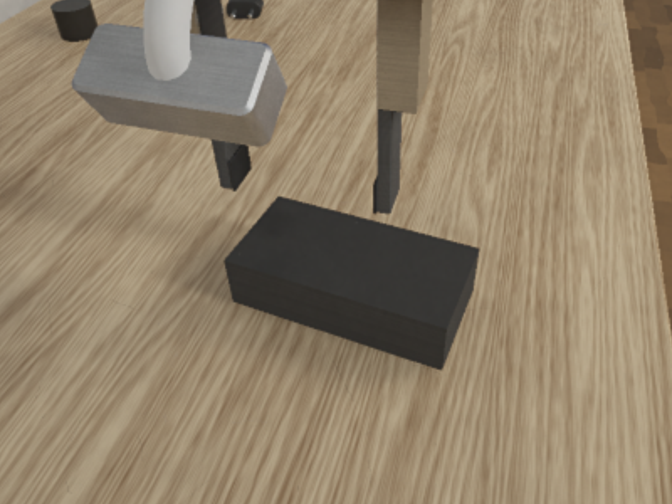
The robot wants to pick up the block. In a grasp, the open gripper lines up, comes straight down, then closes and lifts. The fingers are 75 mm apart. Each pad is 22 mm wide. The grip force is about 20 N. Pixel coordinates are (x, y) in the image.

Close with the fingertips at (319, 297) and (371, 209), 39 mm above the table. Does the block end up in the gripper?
No.
